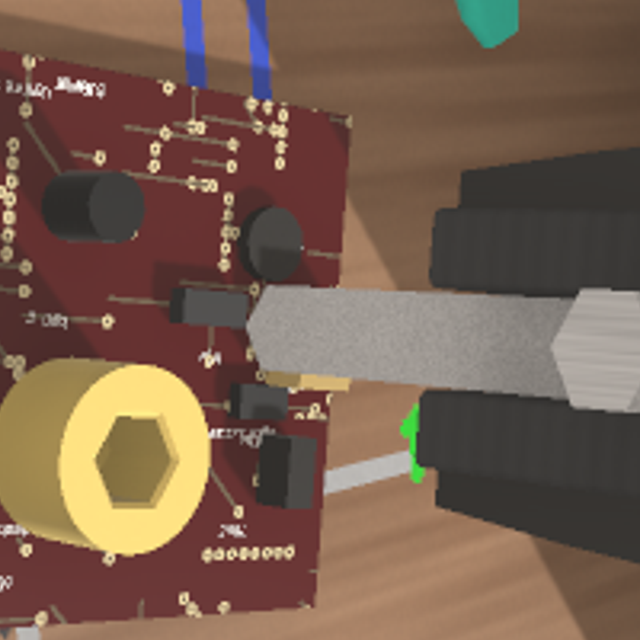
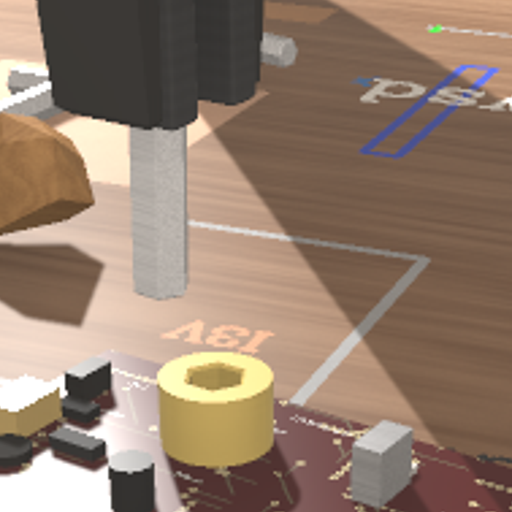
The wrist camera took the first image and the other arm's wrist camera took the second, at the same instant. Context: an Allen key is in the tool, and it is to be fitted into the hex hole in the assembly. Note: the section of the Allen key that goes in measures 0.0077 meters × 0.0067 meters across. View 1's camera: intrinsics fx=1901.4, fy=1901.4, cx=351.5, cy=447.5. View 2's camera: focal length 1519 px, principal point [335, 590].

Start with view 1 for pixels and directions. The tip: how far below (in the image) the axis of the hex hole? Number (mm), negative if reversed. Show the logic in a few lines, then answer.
Tip at [279, 328], hex hole at [137, 460]
Gap along the axis ≈ 17.6 mm
Pushed straight in, it lands at [141, 318]
Its miss has a component of 141.0 px toward the top of the picture
Scale that way ≈ 11.53 px/mm
Offset = 141.0 / 11.53 = 12.2 mm
Answer: -12.2
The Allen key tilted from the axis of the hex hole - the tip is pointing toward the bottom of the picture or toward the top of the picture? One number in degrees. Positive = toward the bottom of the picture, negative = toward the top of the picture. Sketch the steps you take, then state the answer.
Tip at [279, 328]
30 mm back along its center line: [564, 348]
If it were straight, that would be at [574, 350]
The difference has a component of 0.2 px toward the top of the picture
At about 14.58 px/mm, that's 0.2 / 14.58 = 0.0 mm
Its tail end leans asin(0.0 / 30) = 0° that way
Answer: 0
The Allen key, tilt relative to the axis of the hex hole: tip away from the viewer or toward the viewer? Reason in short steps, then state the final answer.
Tip at [279, 328]
30 mm back along its center line: [564, 348]
If it were straight, that would be at [574, 350]
The difference has a component of 10.1 px toward the viewer
At about 9.13 px/mm, that's 10.1 / 9.13 = 1.1 mm
Its tail end leans asin(1.1 / 30) = 2° that way, so its tip points away from the viewer
Answer: away
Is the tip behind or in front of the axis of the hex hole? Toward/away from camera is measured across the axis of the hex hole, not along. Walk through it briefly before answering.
View 1: tip at [279, 328], hex hole at [137, 460]
View 2: tip at [161, 290], hex hole at [215, 376]
Let g be the gap along the axis, d the offset away from view 1's camera, and s the offset downward in view 1
s ≈ -12.2 mm
In view 1 it looks 9.5 mm out along the axis: 0.63 g + 0.77 d + 0.05 s = 9.5
In view 2 it looks 11.4 mm out along the axis: 0.9 g + 0.27 d + 0.33 s = 11.4
Solving: g = 17.5 mm, d = -1.2 mm
Answer: in front
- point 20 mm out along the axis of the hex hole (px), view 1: [294, 484]
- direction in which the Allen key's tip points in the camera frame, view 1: [-0.68, -0.09, 0.73]
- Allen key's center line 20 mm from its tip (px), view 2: [158, 139]
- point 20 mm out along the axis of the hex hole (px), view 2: [211, 242]
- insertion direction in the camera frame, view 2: [-0.02, 0.83, 0.55]
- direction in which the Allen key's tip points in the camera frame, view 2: [-0.05, 0.82, 0.57]
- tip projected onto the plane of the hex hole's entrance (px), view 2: [167, 409]
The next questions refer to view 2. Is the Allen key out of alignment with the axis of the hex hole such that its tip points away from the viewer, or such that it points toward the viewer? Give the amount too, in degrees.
away, 1 degree
